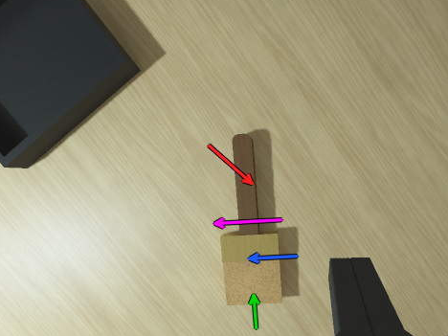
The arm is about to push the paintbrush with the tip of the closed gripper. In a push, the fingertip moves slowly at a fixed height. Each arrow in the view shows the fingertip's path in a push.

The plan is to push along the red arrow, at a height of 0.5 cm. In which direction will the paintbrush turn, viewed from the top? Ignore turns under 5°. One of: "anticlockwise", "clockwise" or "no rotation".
clockwise
